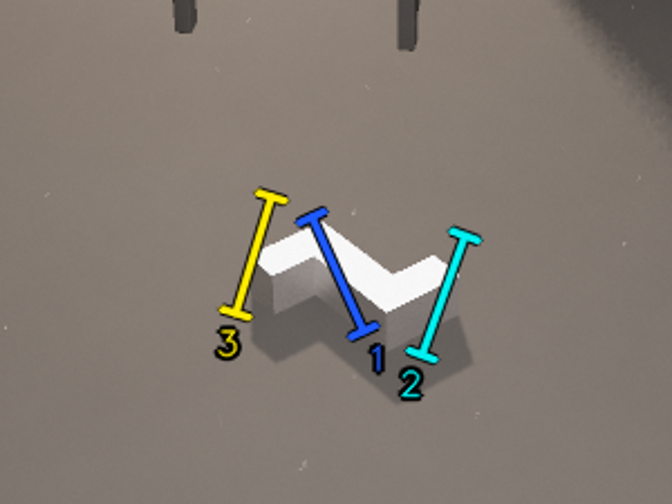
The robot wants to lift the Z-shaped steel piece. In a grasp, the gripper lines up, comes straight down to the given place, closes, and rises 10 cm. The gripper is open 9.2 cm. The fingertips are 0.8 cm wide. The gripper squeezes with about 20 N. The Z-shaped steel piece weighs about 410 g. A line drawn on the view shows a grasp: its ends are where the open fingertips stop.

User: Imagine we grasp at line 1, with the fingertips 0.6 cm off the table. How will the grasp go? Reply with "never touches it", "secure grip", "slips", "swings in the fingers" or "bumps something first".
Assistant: bumps something first
